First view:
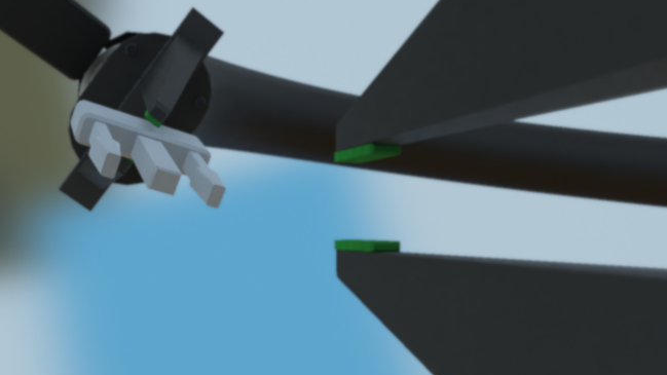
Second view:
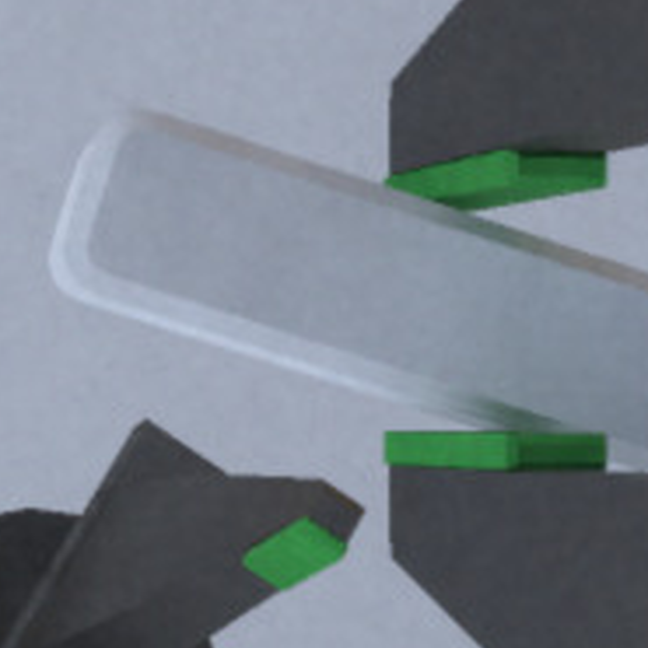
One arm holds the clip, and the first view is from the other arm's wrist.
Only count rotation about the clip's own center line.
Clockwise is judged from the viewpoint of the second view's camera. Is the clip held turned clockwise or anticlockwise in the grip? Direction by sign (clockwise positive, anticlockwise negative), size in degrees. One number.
18

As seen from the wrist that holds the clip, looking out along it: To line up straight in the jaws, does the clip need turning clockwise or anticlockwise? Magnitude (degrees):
anticlockwise, 18°
